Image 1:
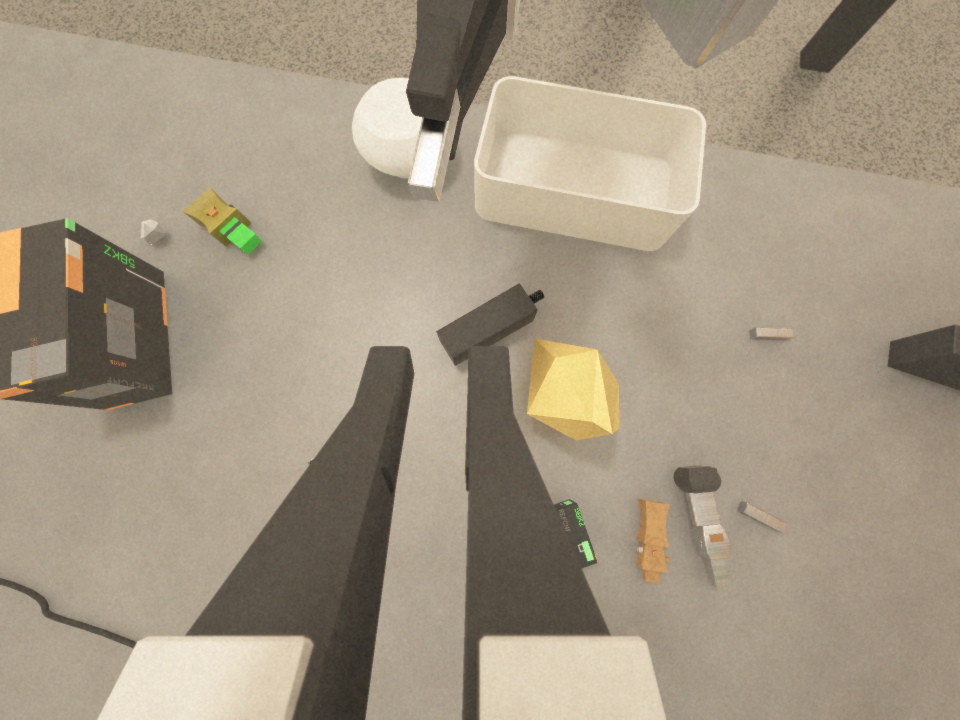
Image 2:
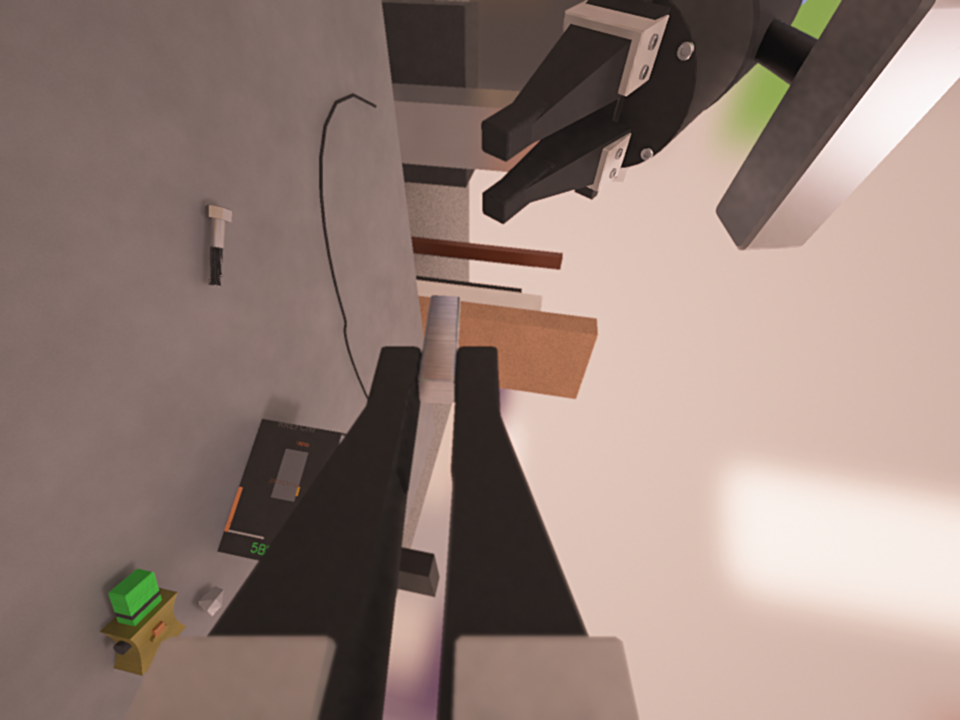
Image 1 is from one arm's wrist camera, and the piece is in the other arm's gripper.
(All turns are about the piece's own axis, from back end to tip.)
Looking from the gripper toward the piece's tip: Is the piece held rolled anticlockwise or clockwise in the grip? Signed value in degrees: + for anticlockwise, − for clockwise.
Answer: -4
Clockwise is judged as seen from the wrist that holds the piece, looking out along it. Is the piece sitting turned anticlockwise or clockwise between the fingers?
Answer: Clockwise
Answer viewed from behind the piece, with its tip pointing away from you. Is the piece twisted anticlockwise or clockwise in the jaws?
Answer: Clockwise
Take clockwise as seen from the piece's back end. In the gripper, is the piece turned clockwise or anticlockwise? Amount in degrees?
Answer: 4° clockwise
